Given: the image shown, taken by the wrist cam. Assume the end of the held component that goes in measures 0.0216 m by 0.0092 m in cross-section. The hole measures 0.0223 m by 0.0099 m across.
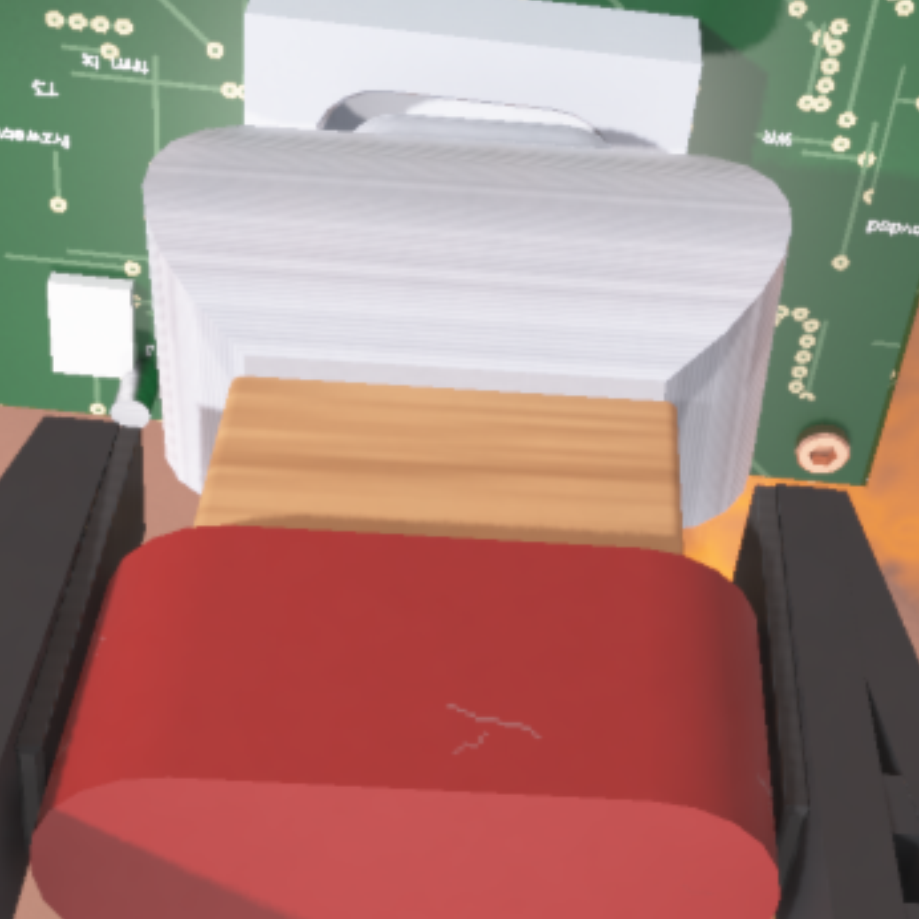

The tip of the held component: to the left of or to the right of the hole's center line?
Right
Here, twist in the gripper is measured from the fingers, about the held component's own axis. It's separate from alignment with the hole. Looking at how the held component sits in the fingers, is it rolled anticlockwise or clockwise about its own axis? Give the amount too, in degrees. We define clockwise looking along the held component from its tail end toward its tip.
Anticlockwise, 3°
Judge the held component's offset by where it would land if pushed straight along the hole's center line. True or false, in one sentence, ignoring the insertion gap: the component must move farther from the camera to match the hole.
True, it must move farther from the camera.
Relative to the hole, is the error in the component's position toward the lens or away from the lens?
Toward the lens
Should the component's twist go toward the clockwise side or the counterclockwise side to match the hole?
clockwise
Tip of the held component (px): (481, 168)
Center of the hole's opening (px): (464, 160)
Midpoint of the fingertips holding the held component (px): (447, 506)
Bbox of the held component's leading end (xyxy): [345, 113, 618, 221]
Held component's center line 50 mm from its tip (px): (427, 696)
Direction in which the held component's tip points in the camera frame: [0.00, -0.59, 0.80]
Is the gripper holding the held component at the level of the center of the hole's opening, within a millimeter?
No
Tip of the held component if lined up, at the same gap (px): (460, 191)
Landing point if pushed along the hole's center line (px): (485, 137)
